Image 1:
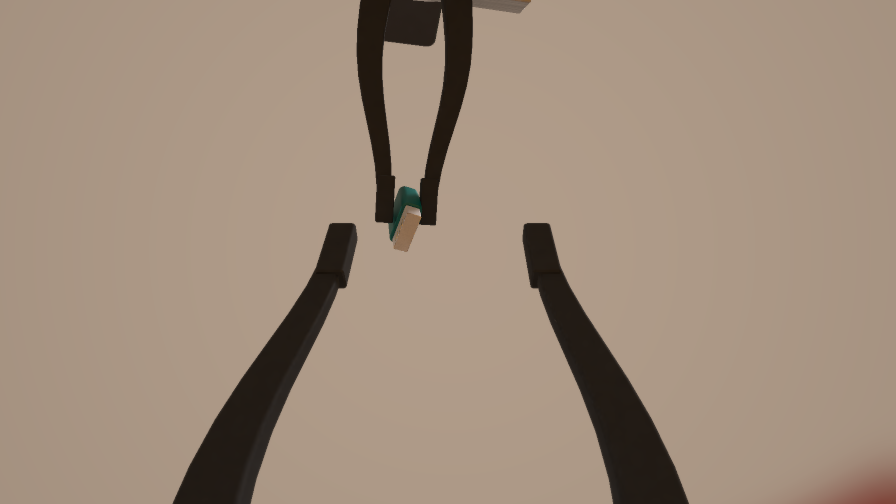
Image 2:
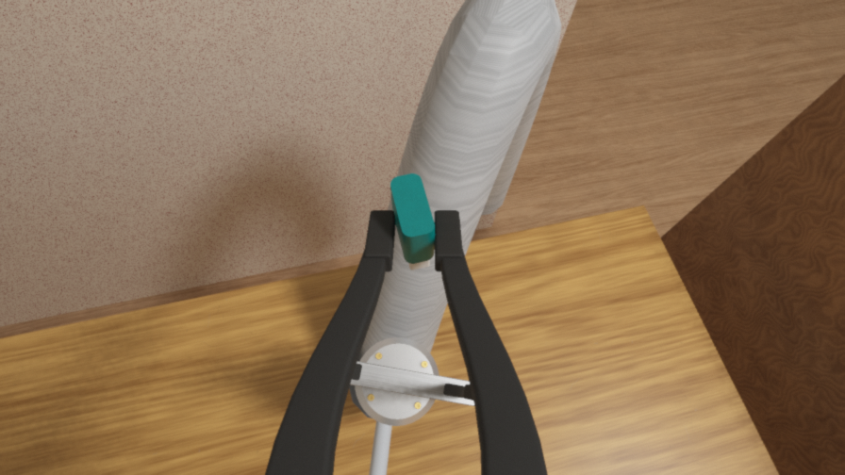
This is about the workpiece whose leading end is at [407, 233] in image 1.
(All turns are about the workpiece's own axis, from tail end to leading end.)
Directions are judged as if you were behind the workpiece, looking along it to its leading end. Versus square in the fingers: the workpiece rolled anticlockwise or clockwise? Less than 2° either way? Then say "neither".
Anticlockwise
